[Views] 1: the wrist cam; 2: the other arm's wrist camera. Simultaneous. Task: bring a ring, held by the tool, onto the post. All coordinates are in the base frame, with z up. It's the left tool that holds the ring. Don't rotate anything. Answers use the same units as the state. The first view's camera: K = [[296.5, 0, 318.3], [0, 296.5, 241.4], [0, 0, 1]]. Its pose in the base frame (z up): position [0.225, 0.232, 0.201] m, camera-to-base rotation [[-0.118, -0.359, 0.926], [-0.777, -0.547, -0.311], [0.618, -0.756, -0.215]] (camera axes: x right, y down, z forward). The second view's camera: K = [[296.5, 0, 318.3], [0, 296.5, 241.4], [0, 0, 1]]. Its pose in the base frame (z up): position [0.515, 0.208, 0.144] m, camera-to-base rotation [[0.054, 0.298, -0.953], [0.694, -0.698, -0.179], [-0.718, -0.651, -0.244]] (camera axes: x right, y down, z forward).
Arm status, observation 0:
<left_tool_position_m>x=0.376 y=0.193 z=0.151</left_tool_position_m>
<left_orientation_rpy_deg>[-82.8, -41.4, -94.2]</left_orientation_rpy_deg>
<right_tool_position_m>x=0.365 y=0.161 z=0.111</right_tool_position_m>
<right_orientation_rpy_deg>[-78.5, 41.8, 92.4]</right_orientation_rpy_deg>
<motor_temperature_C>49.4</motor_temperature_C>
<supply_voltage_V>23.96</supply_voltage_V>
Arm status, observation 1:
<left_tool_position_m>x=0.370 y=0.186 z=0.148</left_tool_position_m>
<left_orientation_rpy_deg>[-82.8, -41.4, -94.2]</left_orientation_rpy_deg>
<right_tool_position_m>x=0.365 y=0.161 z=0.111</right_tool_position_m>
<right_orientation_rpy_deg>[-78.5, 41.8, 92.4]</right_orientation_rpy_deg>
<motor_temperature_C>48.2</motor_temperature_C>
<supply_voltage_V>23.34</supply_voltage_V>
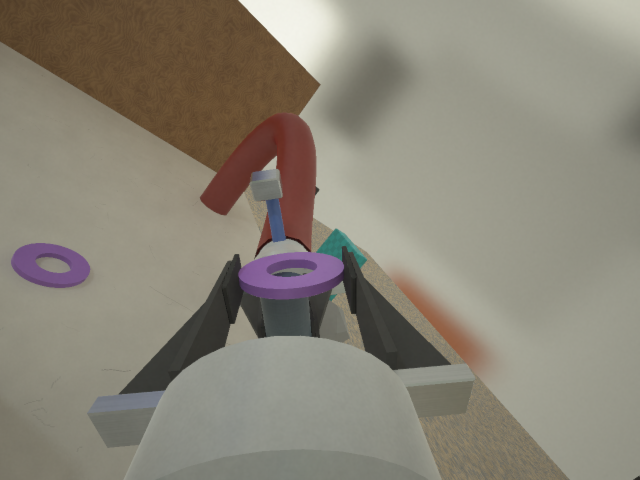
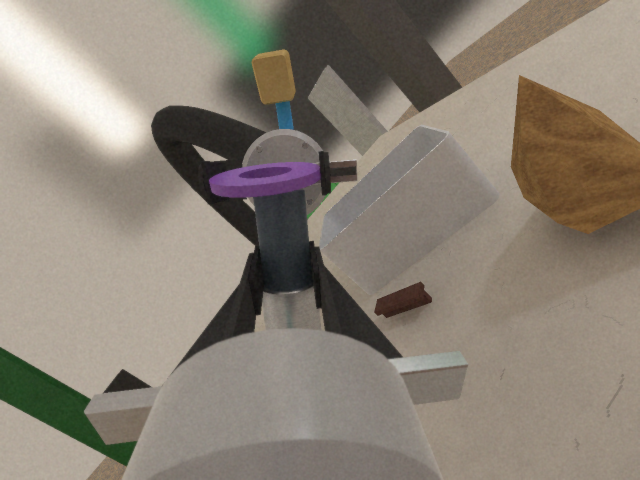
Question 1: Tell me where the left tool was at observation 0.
x=0.376 y=0.193 z=0.151
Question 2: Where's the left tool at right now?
x=0.370 y=0.186 z=0.148
